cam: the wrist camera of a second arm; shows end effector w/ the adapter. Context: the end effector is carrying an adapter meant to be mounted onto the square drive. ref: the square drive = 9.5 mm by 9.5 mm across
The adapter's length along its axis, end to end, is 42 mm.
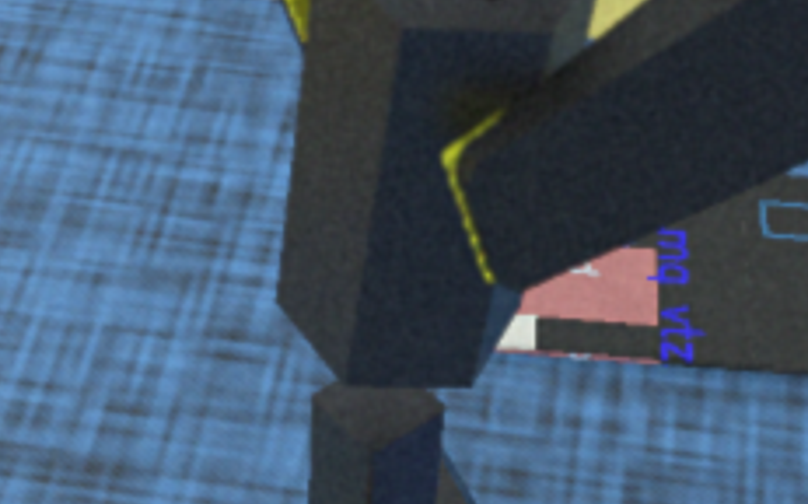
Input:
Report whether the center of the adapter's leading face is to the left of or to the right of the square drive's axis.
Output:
Right

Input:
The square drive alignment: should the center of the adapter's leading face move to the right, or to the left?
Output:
Left

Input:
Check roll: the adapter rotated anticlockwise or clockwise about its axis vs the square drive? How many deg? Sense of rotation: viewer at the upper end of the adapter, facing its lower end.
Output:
Anticlockwise, 23.7°

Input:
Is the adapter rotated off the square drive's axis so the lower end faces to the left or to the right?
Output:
Left

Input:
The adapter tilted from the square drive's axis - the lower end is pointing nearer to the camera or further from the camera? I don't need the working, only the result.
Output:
Further

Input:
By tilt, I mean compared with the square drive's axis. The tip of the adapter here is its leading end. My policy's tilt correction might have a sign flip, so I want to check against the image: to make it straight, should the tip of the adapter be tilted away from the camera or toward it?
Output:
The tip should be tilted toward the camera.

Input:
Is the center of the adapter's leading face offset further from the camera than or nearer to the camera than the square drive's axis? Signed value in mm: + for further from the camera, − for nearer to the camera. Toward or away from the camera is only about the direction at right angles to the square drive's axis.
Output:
+0.5

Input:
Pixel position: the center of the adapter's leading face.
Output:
x=398, y=306

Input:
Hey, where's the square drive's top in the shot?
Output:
x=378, y=401

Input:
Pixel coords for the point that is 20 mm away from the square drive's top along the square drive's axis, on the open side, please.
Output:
x=388, y=247

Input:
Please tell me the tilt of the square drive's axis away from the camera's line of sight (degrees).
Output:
43.5°

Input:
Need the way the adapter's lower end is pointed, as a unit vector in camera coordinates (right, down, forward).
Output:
[-0.13, 0.65, 0.75]

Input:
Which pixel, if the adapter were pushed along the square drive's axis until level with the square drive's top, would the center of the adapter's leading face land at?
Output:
x=392, y=398
